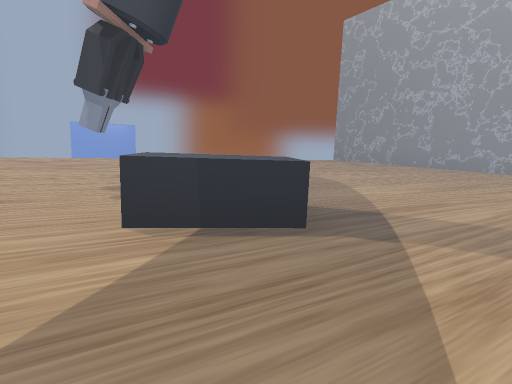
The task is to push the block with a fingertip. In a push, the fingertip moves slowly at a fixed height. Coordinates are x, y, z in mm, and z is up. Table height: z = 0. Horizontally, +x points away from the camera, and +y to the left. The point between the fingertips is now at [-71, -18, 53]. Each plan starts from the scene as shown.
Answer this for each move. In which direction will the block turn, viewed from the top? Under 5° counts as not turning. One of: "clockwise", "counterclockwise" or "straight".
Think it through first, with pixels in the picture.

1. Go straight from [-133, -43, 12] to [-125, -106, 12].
Center of mass: [218, 186]
Path: [81, 191] to [182, 193]
Looking along the push, its line passes 15 mm left of the center of mass.
Pushing on the left turns it clockwise.
Answer: clockwise

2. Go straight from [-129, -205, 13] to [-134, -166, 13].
Center of mass: [218, 186]
Path: [331, 196] to [272, 195]
The line of the push goes through the center of mass.
That leaves almost no lever to turn it.
Answer: straight
